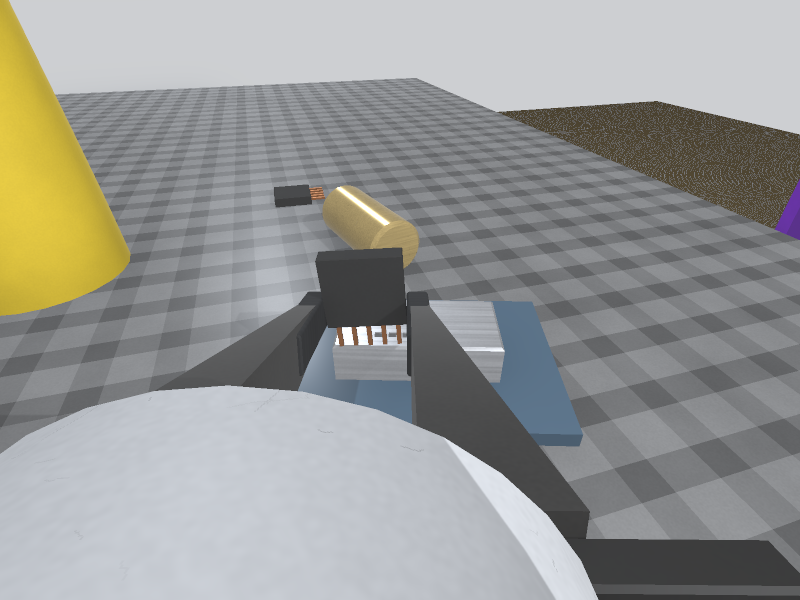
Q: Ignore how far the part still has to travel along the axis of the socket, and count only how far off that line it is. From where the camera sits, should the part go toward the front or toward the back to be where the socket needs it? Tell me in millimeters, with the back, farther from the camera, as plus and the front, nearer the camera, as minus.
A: +6 mm
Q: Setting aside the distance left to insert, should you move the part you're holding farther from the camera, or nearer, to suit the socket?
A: Farther
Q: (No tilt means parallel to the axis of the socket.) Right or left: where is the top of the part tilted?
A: left
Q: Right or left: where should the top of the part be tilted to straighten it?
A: right
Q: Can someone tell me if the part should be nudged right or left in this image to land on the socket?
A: It should be nudged right.
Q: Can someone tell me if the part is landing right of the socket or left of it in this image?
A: It's landing left of it.
